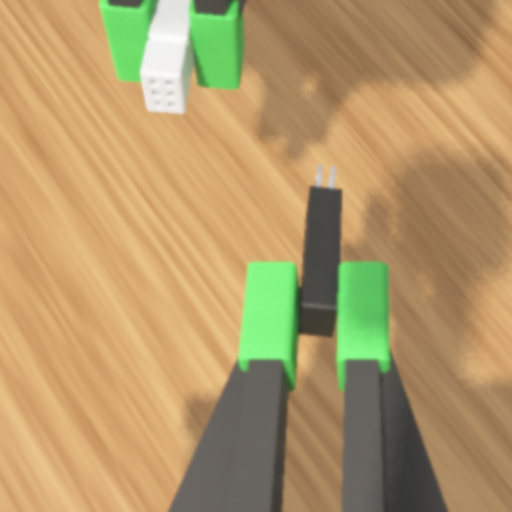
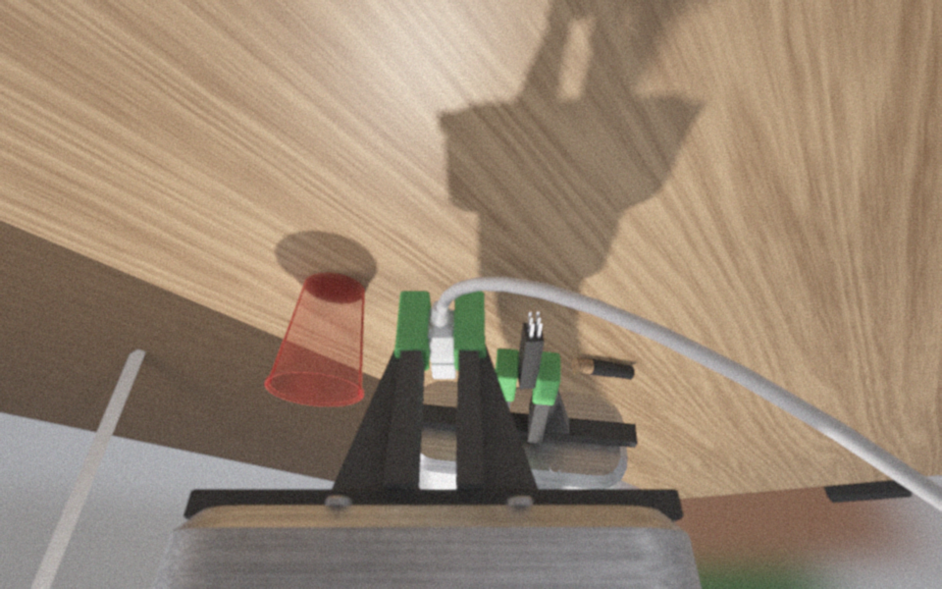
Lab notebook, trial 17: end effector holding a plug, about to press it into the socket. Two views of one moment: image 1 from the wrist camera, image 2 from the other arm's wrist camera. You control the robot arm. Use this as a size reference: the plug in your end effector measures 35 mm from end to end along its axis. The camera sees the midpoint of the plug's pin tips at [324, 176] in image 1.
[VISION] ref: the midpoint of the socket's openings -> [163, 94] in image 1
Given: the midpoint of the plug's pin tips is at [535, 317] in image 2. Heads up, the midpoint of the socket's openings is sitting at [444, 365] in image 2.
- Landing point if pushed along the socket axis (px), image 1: [325, 174]
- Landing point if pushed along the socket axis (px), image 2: [535, 316]
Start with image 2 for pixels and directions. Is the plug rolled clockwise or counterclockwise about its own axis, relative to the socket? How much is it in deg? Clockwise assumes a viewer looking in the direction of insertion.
Clockwise, 3 degrees
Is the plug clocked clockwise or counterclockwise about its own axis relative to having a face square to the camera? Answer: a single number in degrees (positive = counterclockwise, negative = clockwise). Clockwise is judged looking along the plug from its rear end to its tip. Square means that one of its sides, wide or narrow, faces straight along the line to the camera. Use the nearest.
-15
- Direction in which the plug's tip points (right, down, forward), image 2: [0.01, -0.70, -0.71]
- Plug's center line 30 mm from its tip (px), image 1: [318, 298]
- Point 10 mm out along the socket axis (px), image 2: [446, 380]
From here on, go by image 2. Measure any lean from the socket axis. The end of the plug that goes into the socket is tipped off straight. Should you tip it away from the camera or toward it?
toward
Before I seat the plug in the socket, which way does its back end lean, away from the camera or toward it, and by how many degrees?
Toward the camera, by 7 degrees.
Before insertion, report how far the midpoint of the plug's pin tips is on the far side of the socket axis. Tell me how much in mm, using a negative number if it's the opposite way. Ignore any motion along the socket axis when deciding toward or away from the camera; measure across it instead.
+20.2
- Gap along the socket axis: 0.5 mm
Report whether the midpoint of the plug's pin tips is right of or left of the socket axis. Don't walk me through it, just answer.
Right
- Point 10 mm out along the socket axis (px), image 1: [154, 137]
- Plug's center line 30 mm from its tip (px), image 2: [527, 371]
